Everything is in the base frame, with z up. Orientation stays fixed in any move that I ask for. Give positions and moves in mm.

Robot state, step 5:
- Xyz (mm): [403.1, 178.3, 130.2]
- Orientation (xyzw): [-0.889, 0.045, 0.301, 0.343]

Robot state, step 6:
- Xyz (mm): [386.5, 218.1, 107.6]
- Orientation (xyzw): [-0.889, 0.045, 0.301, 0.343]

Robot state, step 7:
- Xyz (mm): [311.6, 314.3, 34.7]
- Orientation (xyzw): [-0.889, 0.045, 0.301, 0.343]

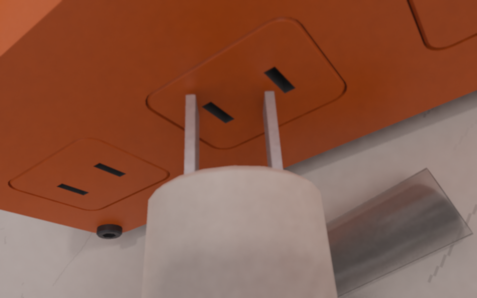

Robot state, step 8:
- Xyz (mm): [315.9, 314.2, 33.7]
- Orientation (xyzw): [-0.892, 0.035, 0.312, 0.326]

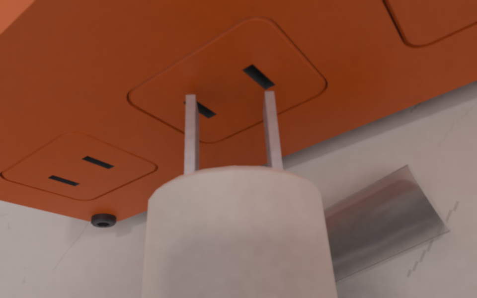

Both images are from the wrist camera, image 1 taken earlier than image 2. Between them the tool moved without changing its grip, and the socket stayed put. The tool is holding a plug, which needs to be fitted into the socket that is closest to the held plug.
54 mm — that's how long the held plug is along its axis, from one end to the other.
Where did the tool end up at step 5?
[403.1, 178.3, 130.2]

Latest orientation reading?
[-0.892, 0.035, 0.312, 0.326]
